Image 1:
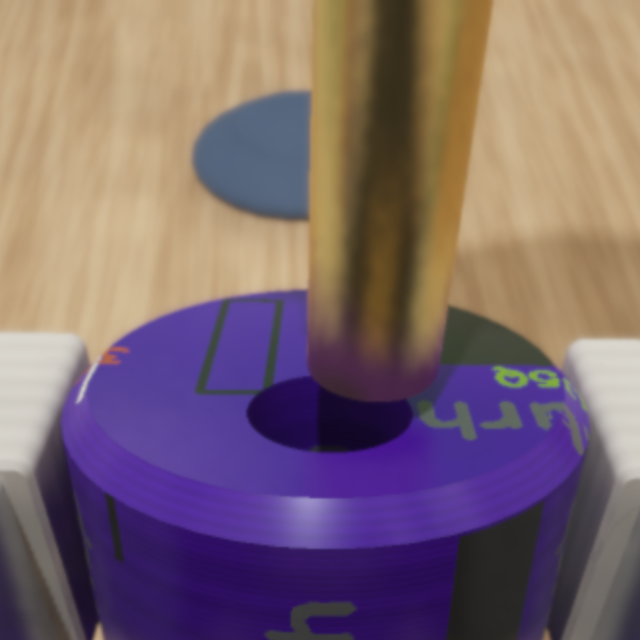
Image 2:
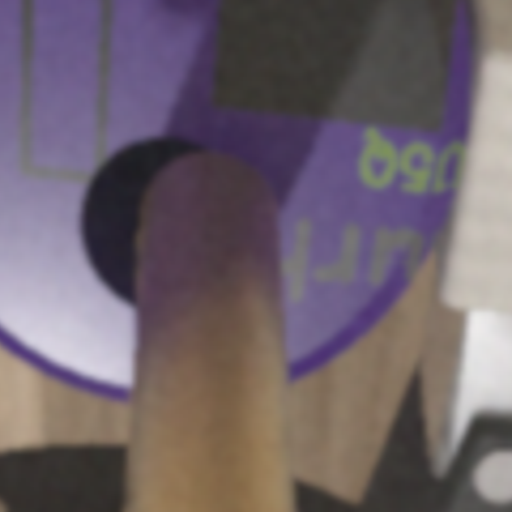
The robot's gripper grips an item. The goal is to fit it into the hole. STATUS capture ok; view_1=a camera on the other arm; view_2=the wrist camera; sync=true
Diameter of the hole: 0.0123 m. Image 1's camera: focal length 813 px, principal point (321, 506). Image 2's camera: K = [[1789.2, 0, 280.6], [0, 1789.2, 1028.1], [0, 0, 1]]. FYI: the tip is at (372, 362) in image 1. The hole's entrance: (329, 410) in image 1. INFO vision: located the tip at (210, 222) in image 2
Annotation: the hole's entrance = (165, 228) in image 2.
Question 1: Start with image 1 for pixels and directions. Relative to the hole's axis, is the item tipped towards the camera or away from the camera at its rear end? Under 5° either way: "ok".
towards
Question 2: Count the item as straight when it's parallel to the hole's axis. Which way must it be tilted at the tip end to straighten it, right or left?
right
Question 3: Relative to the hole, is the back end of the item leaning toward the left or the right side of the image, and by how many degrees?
Toward the right side, 2 degrees
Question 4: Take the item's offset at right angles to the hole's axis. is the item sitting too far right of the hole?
yes
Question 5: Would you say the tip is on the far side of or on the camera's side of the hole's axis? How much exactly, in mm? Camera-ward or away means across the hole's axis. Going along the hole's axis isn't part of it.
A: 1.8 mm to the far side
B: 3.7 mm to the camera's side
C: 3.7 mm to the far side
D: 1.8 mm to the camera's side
A
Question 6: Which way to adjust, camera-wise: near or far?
Near.
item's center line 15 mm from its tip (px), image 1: (389, 153)
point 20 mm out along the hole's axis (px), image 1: (334, 113)
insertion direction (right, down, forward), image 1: [-0.01, 0.82, 0.57]
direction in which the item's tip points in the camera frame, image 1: [-0.03, 0.73, 0.68]
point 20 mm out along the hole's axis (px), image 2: (156, 329)
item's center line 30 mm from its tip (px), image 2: (210, 463)
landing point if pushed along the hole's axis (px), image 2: (210, 209)
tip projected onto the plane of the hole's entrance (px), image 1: (370, 400)
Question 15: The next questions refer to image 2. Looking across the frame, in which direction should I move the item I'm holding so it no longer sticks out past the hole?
To the left.
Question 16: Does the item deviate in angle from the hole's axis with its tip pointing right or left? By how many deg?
left, 1°
